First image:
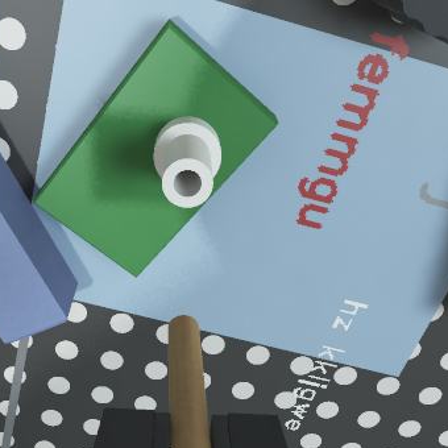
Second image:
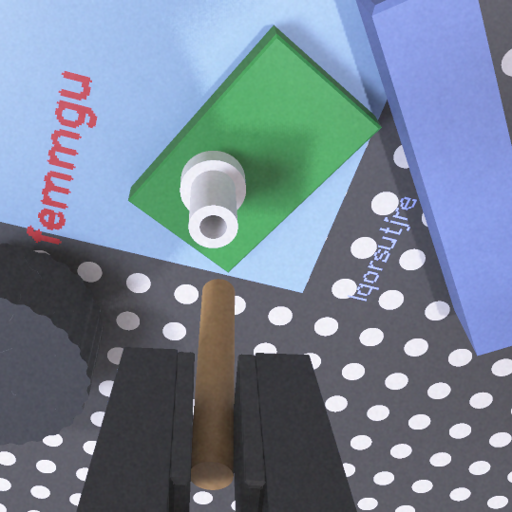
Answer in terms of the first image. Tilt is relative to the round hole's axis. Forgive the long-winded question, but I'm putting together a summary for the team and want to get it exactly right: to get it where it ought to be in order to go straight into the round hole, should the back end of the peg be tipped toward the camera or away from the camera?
Away
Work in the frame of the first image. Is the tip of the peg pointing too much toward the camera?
No
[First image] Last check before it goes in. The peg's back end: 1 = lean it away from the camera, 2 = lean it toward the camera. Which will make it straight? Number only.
1
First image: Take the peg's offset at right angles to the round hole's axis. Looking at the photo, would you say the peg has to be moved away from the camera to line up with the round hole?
No
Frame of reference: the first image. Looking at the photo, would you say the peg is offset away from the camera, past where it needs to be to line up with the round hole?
Yes
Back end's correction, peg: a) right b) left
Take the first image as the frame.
b
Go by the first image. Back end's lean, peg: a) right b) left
a
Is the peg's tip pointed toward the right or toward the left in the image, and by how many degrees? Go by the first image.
Toward the left, 2°
